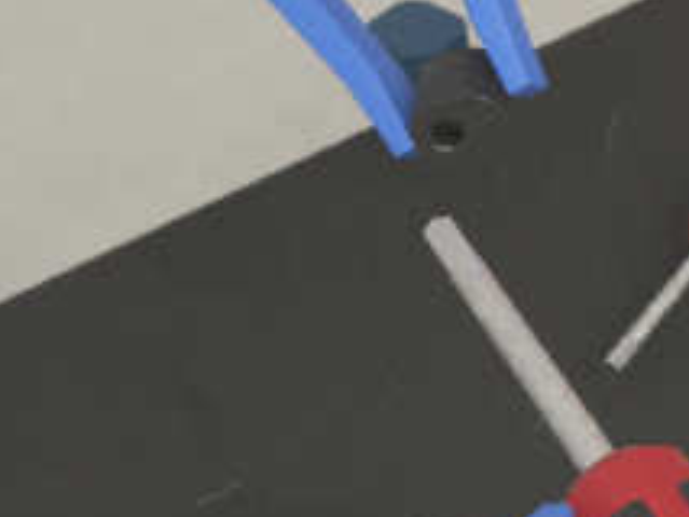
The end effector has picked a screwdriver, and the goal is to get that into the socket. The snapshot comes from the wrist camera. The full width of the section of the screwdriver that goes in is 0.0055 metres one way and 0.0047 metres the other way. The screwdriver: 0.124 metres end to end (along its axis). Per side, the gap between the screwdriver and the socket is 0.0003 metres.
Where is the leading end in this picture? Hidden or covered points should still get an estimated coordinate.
[438, 228]
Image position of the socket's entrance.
[446, 136]
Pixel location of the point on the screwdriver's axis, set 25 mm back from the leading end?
[509, 331]
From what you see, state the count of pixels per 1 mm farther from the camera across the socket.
4.6
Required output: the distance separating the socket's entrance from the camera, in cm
24.1 cm
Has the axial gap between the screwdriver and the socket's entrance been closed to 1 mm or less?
No
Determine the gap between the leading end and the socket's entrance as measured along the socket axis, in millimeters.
35.4
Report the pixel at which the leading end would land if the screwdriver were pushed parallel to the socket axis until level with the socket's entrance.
[453, 101]
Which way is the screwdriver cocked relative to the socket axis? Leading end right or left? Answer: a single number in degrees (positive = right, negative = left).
-28
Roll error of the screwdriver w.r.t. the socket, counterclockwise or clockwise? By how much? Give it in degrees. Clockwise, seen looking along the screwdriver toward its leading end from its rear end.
Hard to tell from this view: somewhere between 23 deg clockwise and 8 deg counterclockwise. A closer look or another angle would help.
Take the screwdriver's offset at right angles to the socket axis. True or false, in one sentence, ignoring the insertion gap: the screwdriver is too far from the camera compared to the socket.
False, it is not too far from the camera.
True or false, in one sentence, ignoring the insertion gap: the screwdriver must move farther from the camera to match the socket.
True, it must move farther from the camera.
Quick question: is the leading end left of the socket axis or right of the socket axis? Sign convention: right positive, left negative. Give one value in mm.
0.4
